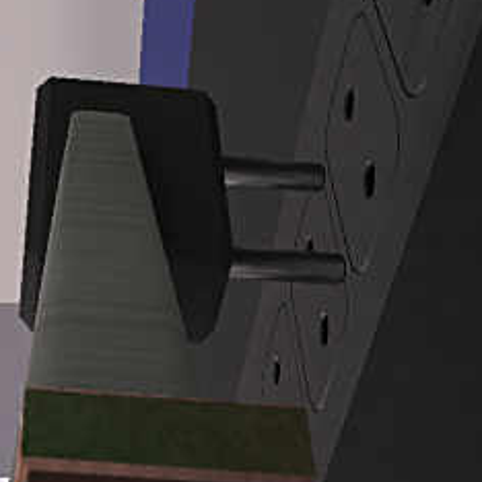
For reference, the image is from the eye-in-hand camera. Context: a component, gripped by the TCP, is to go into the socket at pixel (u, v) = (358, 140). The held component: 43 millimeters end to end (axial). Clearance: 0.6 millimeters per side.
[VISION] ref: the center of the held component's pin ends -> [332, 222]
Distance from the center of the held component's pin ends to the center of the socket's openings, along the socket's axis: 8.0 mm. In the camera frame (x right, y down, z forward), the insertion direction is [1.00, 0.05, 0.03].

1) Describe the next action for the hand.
Shift the component 12.3 mm toward the top of the picture and 18.3 mm to the far side. Then push it straight in.
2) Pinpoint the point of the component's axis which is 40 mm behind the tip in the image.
[49, 199]
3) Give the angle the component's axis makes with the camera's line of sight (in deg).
74°
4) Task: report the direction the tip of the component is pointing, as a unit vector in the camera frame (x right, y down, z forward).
[1.00, 0.08, 0.05]
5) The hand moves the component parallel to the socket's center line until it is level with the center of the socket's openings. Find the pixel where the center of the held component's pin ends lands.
[388, 225]
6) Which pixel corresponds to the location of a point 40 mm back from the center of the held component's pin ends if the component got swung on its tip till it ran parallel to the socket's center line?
[48, 207]
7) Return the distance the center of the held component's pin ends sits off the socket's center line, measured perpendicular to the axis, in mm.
22.1 mm
